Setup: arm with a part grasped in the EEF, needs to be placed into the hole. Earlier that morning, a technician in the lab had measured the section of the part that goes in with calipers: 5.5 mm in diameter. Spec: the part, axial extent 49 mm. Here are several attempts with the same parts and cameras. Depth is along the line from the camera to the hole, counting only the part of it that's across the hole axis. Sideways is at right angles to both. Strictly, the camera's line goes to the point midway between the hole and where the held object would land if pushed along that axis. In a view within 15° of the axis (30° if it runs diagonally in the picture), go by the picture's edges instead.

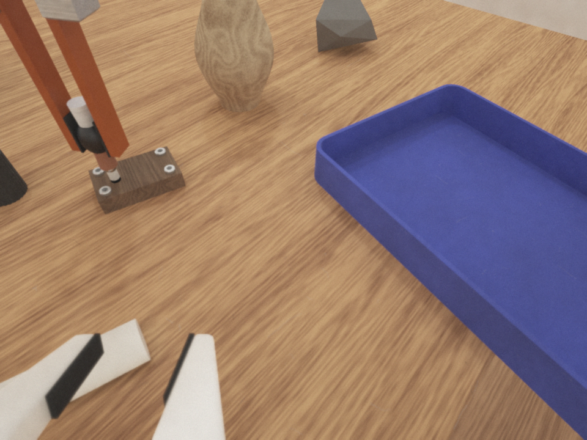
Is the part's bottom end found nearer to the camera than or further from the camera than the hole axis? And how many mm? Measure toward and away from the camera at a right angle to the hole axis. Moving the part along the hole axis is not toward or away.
0 mm
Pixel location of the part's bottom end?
[114, 177]

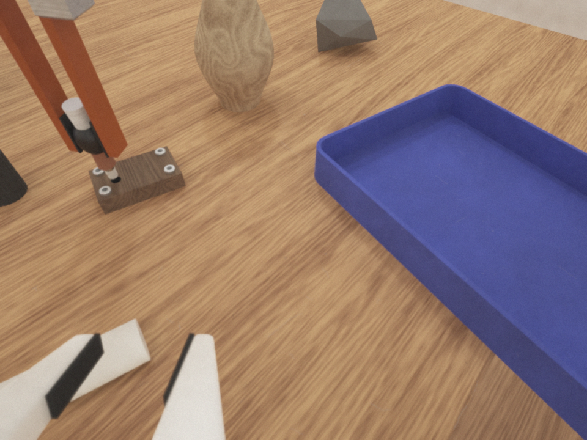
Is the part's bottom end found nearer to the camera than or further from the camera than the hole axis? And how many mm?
1 mm nearer
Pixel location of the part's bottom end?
[113, 175]

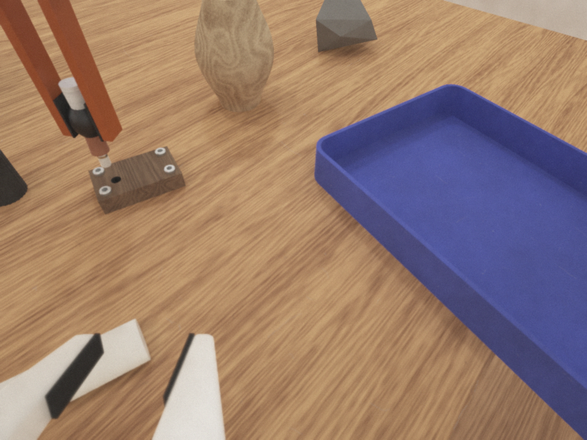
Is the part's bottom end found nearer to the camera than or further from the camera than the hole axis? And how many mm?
2 mm further
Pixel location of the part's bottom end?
[106, 164]

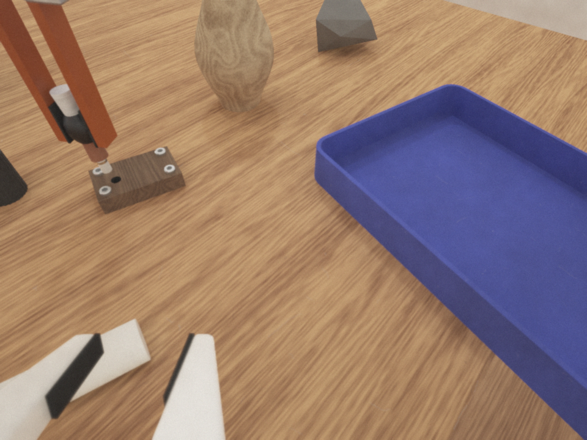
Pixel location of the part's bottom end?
[107, 170]
